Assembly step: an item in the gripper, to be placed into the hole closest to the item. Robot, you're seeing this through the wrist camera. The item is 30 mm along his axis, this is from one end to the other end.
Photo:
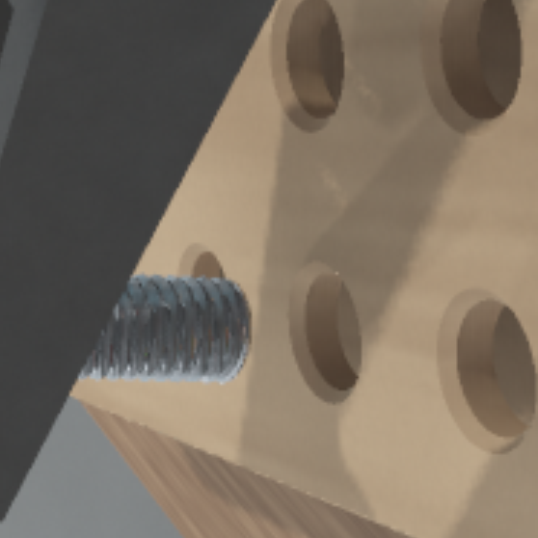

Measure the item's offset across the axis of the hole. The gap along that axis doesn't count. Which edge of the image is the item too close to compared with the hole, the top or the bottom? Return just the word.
top
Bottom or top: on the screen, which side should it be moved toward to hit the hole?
bottom
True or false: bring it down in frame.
True
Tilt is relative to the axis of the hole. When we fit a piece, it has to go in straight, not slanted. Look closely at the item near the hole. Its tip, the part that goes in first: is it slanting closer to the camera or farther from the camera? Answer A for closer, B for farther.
B
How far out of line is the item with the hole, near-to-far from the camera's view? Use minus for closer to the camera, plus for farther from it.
+3.9 mm
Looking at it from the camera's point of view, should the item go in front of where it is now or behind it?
front
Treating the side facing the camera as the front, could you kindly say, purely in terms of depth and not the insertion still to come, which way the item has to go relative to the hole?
Toward the front
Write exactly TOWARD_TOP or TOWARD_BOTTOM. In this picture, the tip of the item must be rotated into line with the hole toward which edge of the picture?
TOWARD_TOP
